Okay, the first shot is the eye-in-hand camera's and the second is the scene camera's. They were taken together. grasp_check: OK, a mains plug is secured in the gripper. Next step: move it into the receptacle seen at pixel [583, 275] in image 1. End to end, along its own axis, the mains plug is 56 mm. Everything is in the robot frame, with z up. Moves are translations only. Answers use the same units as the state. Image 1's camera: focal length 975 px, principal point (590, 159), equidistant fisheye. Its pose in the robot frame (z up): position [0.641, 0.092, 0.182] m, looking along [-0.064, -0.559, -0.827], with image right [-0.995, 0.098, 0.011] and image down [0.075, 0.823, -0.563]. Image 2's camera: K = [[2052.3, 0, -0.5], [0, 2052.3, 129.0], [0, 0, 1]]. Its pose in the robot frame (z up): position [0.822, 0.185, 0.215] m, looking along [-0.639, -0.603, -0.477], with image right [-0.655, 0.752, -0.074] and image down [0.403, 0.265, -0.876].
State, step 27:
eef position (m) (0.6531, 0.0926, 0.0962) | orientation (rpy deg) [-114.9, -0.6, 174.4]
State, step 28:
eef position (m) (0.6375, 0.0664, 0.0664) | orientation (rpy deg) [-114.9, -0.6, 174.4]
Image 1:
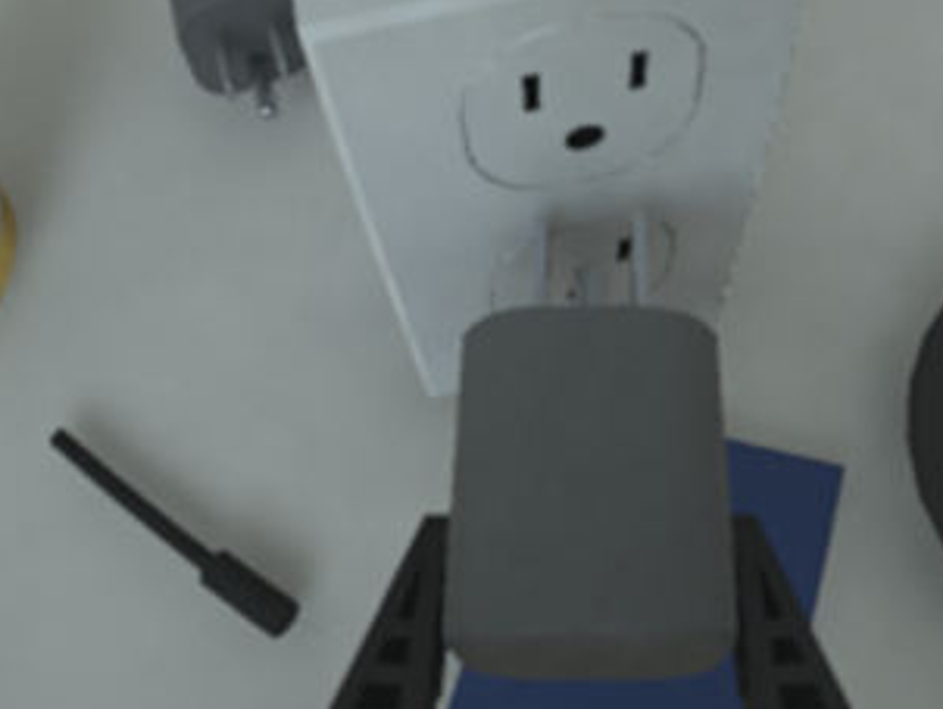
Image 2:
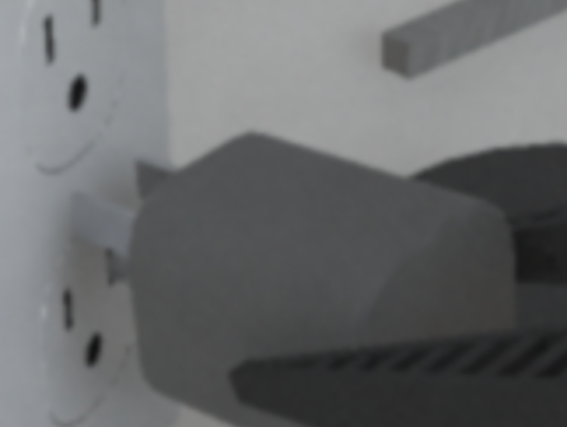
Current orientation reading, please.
[-114.9, -0.6, 174.4]

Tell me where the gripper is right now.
(0.6375, 0.0664, 0.0664)

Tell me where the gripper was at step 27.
(0.6531, 0.0926, 0.0962)

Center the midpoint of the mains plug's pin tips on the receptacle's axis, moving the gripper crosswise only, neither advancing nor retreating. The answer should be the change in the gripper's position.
(-0.0003, -0.0001, -0.0167)
